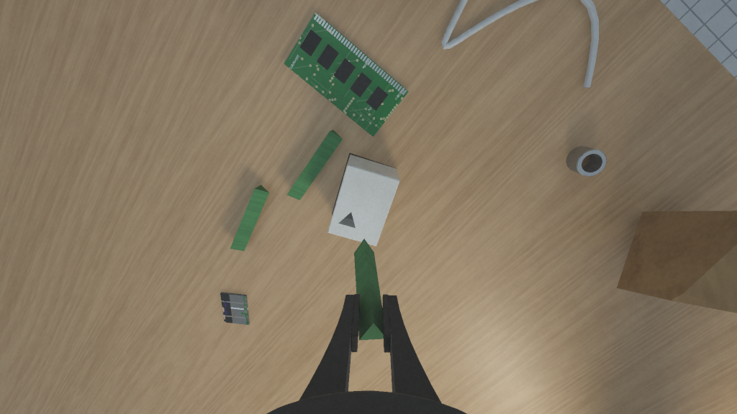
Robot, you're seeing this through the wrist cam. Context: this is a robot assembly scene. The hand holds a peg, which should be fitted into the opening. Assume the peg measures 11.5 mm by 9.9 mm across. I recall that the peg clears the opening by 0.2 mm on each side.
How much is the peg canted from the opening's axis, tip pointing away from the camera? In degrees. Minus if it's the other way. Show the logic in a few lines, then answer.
Tip at [364, 247]
50 mm back along its center line: [371, 317]
If it were straight, that would be at [361, 304]
The difference has a component of 13.2 px away from the camera
At about 1.92 px/mm, that's 13.2 / 1.92 = 6.9 mm
Its rear end leans asin(6.9 / 50) = 8° that way, so its tip points toward the camera
So: -8
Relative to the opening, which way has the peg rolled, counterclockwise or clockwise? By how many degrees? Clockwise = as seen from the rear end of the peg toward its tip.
17 deg counterclockwise
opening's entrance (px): [348, 221]
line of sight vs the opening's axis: 24 deg
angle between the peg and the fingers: 9 deg
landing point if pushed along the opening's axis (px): [365, 222]
